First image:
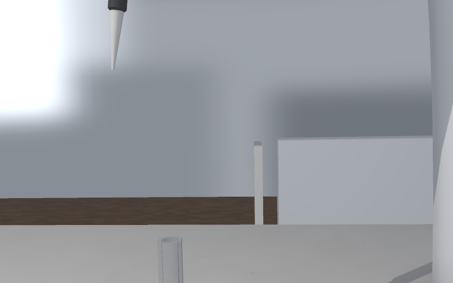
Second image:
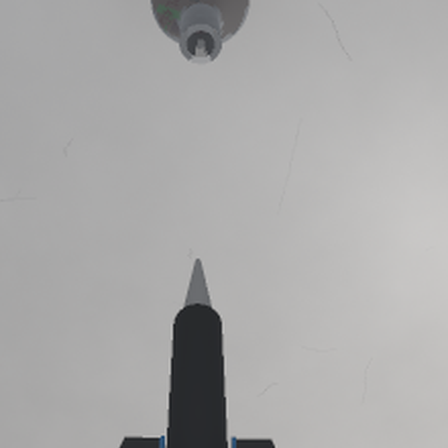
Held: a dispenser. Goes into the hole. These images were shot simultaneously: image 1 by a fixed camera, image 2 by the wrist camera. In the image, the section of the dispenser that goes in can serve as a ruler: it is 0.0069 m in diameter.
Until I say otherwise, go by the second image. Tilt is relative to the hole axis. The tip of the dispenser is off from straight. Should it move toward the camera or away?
toward

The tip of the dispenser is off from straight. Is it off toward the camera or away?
away

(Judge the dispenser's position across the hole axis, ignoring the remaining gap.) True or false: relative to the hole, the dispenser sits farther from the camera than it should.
True

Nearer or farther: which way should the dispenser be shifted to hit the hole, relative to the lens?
Nearer

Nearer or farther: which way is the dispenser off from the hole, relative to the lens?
Farther
